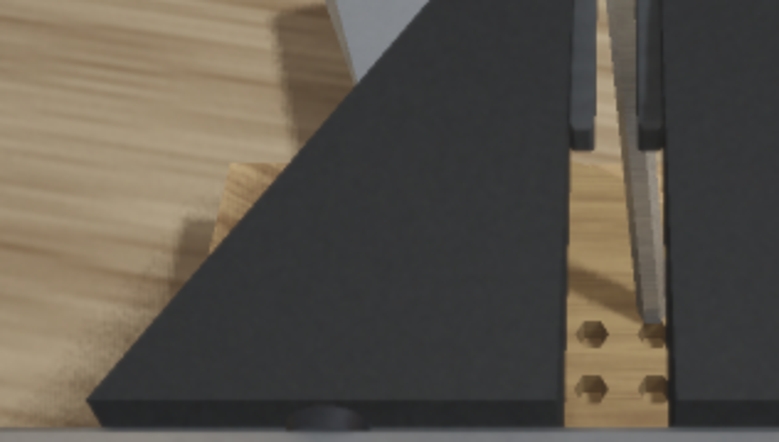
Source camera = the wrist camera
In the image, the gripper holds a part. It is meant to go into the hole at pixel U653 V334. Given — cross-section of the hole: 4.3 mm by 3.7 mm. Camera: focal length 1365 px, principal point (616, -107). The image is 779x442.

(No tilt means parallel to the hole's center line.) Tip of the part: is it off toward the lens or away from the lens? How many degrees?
Toward the lens, 5.6°
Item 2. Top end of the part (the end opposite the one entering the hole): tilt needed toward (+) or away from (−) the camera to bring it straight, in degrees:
5.6°
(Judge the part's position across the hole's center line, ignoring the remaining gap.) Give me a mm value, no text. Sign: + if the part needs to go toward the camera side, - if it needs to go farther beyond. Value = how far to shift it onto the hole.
2.7
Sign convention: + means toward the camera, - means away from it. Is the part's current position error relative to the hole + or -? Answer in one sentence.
The error is -.
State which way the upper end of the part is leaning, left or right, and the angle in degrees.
Left, 4.3 degrees
